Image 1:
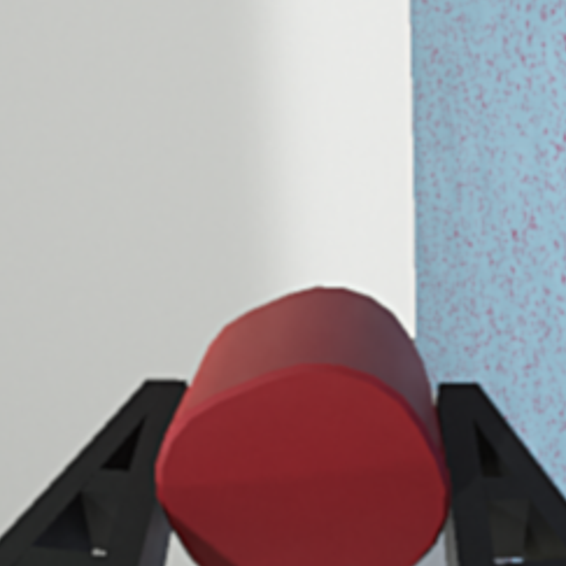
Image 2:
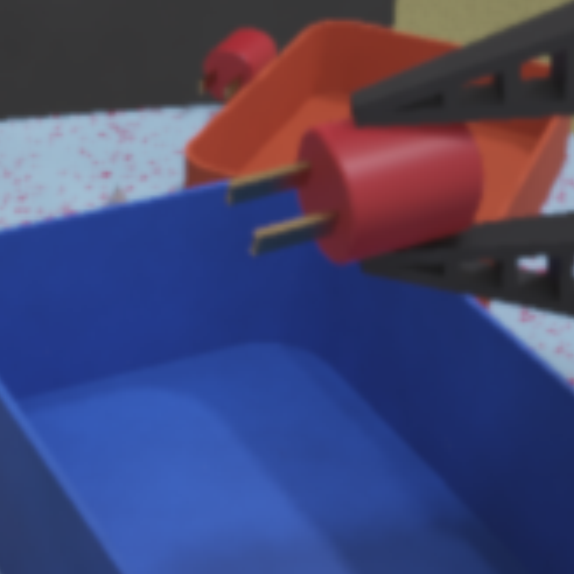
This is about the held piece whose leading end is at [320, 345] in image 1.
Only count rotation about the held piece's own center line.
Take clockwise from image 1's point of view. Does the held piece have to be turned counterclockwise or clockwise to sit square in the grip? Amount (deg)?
Clockwise, 25.6°

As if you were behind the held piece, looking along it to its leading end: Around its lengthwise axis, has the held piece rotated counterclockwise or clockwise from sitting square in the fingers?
Counterclockwise
